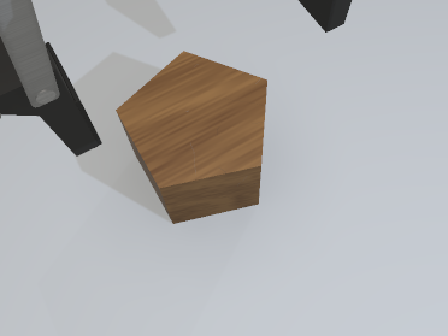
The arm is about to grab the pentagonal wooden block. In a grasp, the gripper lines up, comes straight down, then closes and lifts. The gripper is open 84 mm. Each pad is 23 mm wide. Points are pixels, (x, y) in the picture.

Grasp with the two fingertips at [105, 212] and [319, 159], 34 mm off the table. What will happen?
It's held firmly, and lifts cleanly.
